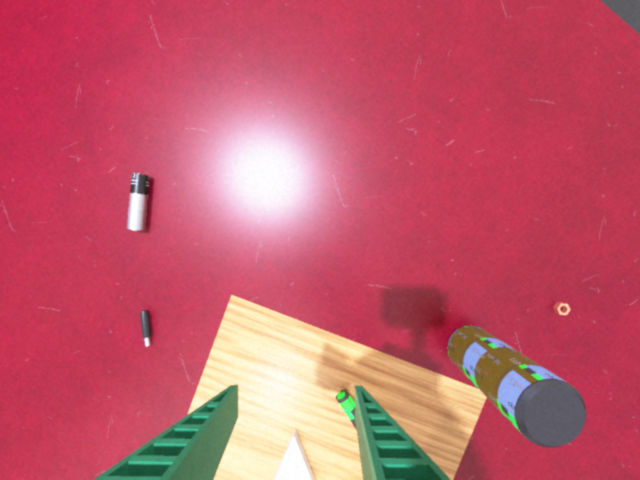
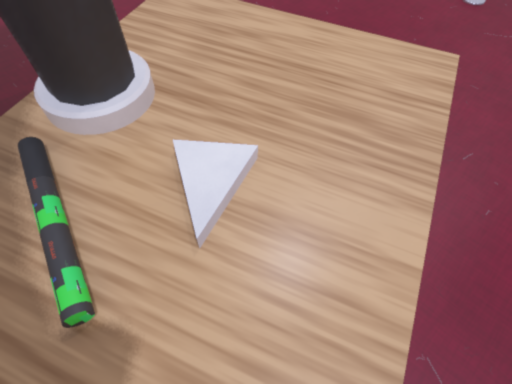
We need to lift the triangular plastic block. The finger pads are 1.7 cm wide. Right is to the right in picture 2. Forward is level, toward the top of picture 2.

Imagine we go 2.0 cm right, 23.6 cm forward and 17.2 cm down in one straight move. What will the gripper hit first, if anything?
Nothing
